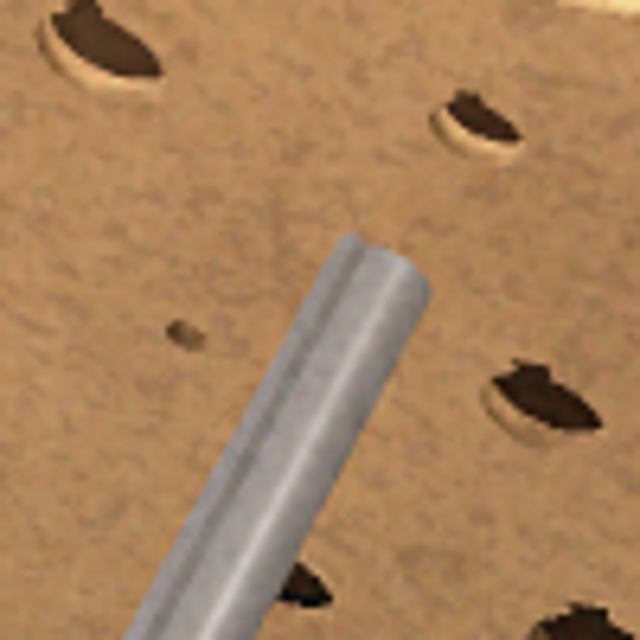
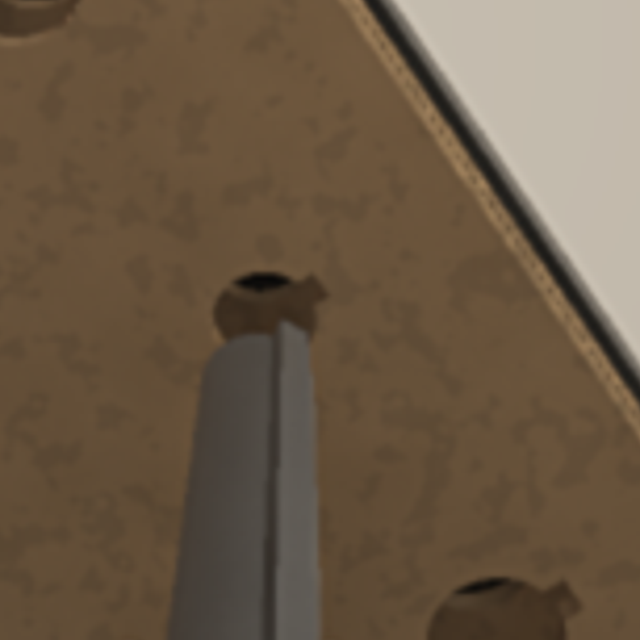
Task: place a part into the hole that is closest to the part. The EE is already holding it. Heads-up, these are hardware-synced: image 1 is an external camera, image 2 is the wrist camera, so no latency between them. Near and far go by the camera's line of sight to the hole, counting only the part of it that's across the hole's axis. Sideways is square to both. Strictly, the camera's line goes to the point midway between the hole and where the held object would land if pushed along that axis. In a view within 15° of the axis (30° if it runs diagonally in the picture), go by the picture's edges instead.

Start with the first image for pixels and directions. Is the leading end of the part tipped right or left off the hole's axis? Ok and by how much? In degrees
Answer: right, 1 degree
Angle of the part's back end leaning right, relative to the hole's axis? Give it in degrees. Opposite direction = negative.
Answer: -1
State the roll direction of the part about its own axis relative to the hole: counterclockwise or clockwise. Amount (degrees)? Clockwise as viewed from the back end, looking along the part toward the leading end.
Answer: counterclockwise, 26 degrees
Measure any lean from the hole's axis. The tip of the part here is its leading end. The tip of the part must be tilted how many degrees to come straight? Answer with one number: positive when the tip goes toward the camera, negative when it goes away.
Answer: -2°
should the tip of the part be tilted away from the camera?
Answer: yes
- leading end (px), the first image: x=385, y=277
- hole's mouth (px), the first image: x=476, y=134
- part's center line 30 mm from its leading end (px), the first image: x=227, y=578
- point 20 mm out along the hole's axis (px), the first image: x=384, y=320
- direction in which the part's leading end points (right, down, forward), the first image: [0.31, -0.71, 0.63]
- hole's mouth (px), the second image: x=263, y=321
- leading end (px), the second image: x=257, y=388
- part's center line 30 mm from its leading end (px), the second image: x=244, y=613
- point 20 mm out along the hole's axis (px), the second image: x=269, y=431
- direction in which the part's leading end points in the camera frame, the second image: [0.04, -0.21, 0.98]
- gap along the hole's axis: 15.9 mm
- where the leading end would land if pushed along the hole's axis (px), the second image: x=254, y=305
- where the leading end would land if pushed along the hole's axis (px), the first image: x=459, y=130
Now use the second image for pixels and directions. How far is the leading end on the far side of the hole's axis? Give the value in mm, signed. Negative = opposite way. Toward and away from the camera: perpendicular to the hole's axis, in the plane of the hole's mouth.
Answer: -1.4
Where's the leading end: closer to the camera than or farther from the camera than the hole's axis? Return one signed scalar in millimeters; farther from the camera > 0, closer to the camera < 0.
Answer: -1.4
